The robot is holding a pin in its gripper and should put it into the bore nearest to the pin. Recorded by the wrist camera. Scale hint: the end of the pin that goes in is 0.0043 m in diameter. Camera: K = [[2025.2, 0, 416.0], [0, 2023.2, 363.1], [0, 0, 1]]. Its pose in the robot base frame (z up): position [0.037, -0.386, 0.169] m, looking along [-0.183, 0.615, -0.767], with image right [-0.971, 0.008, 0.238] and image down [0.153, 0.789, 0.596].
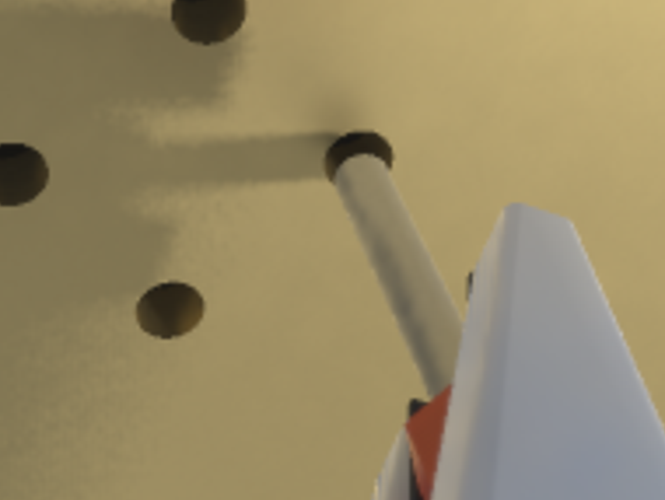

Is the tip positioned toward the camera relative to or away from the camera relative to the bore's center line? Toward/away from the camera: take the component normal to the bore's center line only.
Toward

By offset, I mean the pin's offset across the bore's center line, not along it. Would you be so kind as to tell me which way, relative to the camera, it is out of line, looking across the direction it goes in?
Toward the camera

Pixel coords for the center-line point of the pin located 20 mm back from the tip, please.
x=428, y=321

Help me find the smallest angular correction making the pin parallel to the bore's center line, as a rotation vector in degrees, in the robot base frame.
[-2, 1, 0]

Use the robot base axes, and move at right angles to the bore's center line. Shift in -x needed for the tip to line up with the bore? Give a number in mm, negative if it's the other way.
0.6

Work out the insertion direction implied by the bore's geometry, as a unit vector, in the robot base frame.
[0.00, 0.00, -1.00]

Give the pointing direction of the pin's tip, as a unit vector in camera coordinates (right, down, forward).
[-0.25, -0.56, 0.79]

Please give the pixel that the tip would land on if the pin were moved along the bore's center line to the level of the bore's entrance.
x=350, y=152

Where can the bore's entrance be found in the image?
x=358, y=161

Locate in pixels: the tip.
x=361, y=179

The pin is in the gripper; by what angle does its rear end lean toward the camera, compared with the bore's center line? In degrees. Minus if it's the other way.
2

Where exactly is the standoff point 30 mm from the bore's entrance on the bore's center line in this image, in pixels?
x=454, y=392

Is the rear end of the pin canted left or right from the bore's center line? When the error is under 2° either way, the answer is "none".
none

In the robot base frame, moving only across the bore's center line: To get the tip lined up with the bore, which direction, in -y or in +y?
+y

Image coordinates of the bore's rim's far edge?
x=369, y=188

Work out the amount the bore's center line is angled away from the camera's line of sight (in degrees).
34°

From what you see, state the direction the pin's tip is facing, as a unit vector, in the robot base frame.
[0.02, 0.04, -1.00]

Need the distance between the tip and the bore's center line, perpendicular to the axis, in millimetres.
1.1 mm
